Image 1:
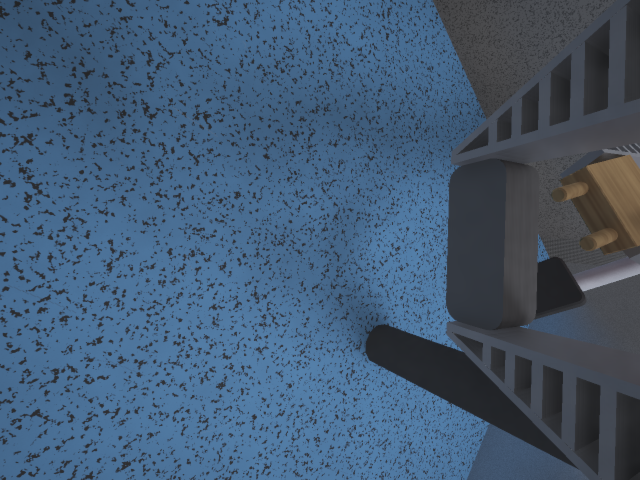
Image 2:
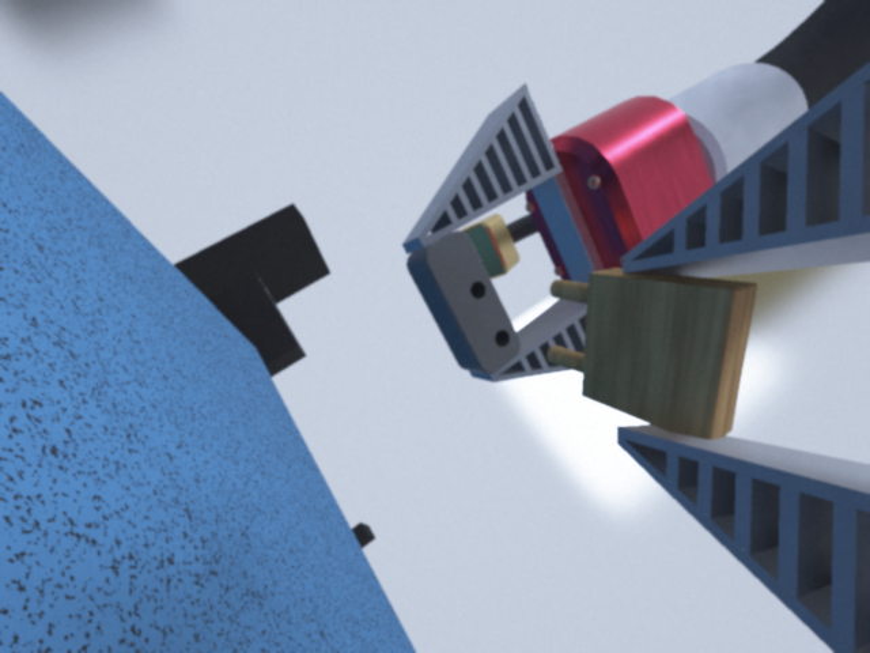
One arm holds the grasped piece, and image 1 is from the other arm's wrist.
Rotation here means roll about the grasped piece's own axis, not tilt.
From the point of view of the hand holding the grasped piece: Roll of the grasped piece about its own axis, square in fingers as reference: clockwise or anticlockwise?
anticlockwise

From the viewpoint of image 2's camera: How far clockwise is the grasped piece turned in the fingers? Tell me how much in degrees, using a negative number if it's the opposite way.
-14

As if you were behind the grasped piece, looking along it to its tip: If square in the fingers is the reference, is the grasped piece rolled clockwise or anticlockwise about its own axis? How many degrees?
14° anticlockwise

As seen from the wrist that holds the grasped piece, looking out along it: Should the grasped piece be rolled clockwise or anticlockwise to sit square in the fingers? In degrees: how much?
14° clockwise
